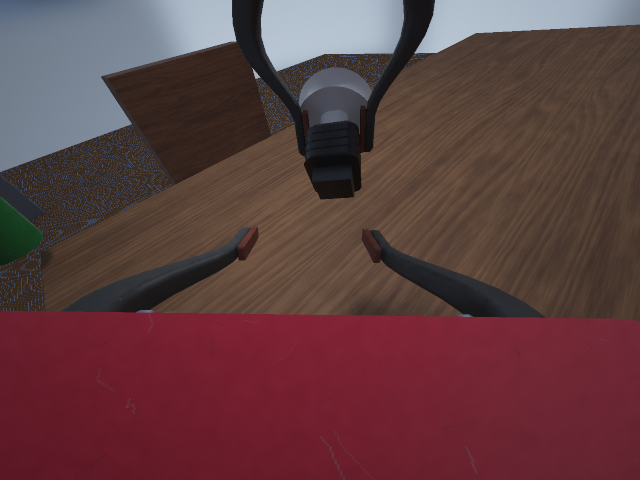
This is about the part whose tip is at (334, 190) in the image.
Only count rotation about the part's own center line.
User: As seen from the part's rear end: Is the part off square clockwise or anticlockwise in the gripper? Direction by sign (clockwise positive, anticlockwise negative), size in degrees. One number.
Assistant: 5
